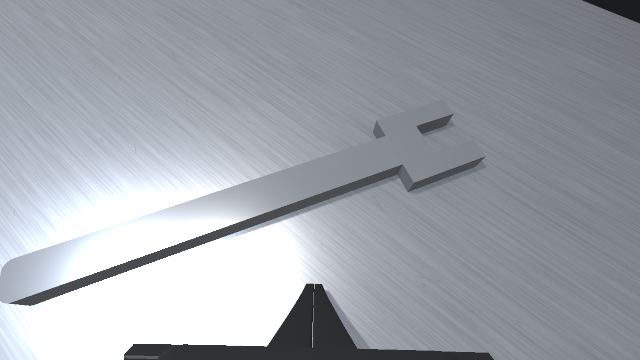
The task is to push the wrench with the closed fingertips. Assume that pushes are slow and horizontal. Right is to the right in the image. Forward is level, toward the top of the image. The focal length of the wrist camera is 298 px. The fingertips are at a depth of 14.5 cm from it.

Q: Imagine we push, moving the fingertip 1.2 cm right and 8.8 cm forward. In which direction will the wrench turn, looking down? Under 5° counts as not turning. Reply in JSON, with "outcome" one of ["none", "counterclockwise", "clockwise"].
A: {"outcome": "counterclockwise"}

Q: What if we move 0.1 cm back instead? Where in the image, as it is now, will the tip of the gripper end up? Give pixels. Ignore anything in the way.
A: [314, 289]

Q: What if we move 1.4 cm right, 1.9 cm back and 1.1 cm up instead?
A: [346, 331]

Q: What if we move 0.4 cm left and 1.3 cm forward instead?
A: [306, 260]

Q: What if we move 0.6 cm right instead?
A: [327, 288]
